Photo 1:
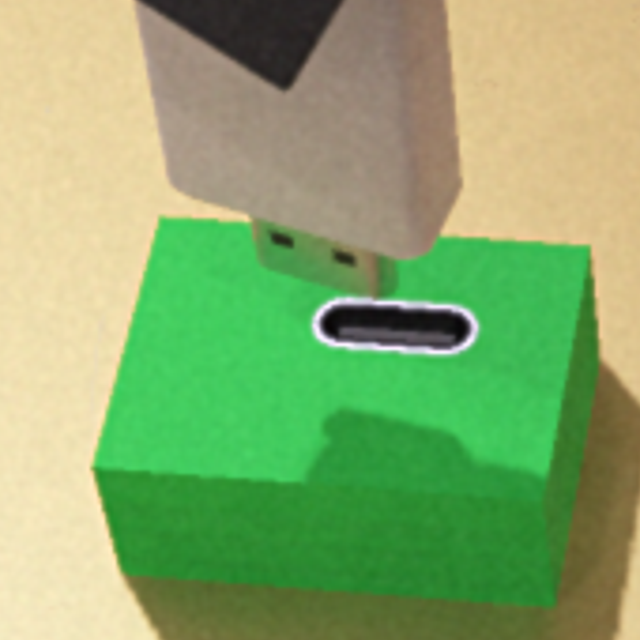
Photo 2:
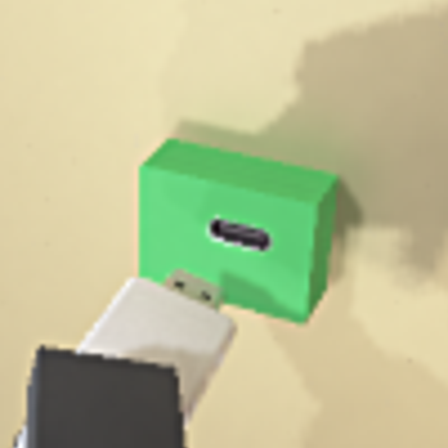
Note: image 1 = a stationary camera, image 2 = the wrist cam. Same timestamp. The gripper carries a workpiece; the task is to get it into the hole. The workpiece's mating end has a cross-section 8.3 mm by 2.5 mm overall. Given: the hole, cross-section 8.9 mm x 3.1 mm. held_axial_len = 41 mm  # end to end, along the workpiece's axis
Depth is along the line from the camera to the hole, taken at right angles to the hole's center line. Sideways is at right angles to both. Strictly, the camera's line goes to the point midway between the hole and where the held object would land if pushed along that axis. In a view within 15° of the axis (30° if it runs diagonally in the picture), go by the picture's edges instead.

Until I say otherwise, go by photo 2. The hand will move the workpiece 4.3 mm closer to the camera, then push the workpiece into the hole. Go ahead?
No. Tilt the workpiece's back end 4° left, pivoting on its leading end. Roll it 13° counterclockwise, as seen from its back end. Then make that move, and push it straight in.

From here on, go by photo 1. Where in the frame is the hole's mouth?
[395, 326]

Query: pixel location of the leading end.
[327, 270]

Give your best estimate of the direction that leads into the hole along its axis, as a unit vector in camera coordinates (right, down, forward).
[0.02, 0.55, 0.83]

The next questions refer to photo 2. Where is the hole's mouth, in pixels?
[239, 234]

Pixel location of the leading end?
[199, 283]

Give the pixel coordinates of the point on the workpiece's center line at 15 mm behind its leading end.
[156, 350]

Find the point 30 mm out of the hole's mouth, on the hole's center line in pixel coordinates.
[145, 352]

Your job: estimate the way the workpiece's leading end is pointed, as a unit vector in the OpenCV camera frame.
[0.43, -0.48, 0.77]

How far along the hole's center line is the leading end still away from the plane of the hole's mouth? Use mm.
8.5 mm

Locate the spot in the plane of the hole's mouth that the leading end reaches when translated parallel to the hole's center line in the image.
[223, 253]

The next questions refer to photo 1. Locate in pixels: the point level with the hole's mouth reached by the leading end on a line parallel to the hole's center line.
[345, 372]
